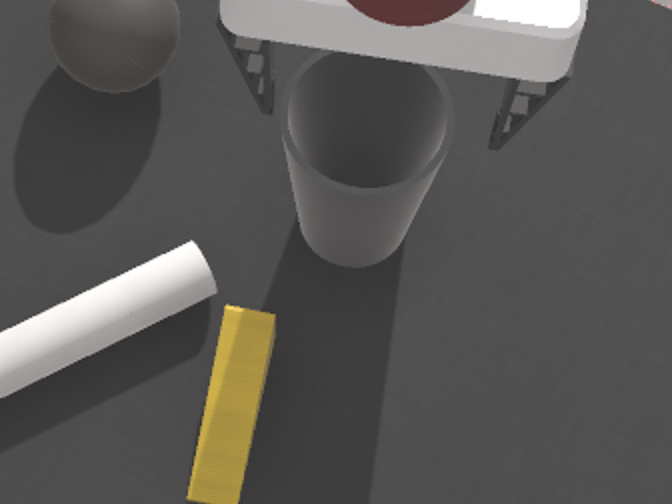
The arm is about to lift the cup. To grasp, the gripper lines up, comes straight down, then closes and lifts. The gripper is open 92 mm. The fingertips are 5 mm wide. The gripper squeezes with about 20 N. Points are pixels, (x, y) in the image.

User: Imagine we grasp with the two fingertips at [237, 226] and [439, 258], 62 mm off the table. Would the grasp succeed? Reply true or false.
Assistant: false
